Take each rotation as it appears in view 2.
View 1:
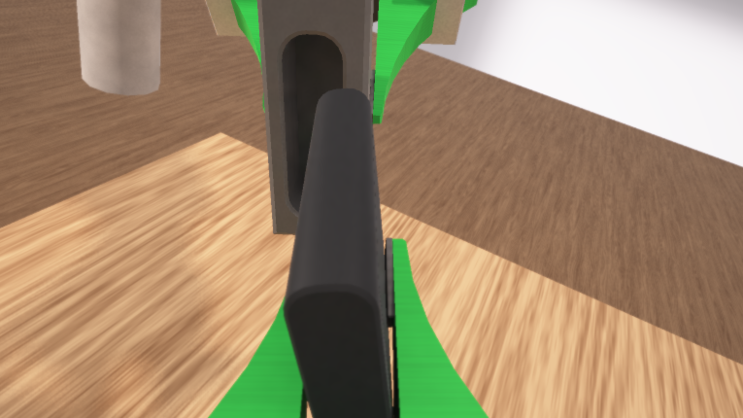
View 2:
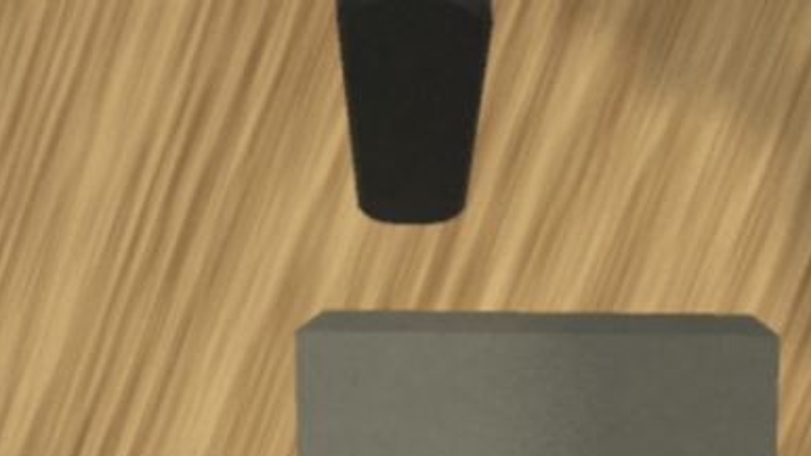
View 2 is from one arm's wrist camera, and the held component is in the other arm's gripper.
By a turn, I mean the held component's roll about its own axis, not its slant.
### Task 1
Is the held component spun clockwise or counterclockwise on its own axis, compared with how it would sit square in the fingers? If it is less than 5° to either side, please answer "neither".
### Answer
Clockwise

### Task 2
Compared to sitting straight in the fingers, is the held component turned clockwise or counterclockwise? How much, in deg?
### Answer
Clockwise, 7°
